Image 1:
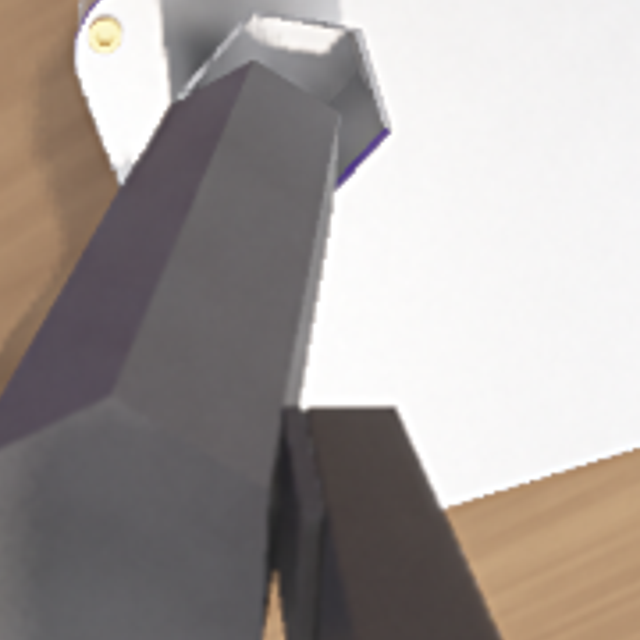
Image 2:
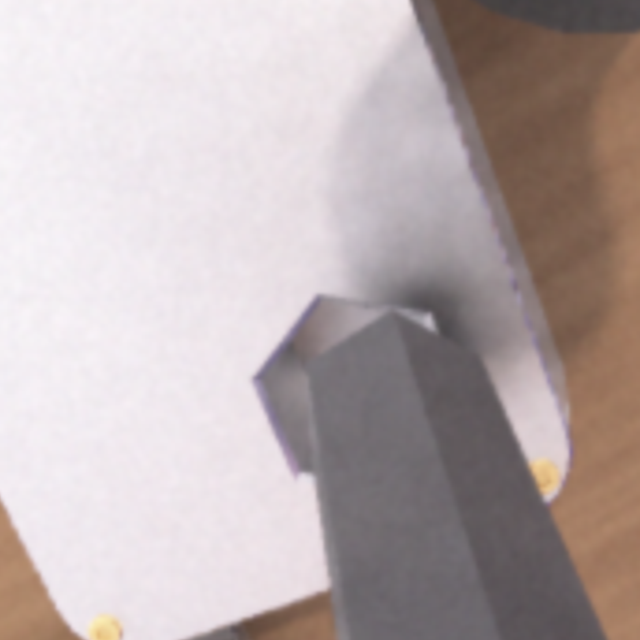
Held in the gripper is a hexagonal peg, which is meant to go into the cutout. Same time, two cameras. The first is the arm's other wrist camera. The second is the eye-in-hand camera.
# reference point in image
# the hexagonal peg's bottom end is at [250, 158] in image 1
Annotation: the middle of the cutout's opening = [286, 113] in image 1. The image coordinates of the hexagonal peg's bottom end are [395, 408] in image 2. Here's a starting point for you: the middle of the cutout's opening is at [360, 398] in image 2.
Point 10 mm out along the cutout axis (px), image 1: [292, 135]
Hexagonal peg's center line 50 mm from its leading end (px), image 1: [208, 280]
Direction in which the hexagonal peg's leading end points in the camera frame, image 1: [0.16, -0.41, 0.90]
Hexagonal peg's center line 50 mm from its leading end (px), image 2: [439, 563]
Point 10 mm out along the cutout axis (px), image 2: [354, 419]
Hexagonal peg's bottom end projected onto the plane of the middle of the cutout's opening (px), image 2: [401, 382]
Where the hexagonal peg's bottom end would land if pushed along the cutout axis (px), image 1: [244, 128]

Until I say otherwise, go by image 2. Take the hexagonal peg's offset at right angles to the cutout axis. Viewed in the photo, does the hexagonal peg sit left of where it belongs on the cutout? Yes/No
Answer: No

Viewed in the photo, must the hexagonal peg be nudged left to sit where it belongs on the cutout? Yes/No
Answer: Yes

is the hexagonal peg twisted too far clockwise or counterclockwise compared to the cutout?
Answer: clockwise

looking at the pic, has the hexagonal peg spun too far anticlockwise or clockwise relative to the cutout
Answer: clockwise

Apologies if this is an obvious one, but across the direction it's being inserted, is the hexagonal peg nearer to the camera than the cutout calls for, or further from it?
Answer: nearer

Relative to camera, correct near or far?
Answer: Far

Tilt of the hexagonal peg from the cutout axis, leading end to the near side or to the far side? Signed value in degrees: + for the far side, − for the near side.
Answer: -0.5

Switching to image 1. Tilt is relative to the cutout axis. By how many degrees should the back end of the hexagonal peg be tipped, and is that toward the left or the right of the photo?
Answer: 7.6°, toward the right.

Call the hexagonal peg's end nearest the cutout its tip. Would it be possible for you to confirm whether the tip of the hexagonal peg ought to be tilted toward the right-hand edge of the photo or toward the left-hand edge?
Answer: It ought to be tilted toward the left-hand edge.
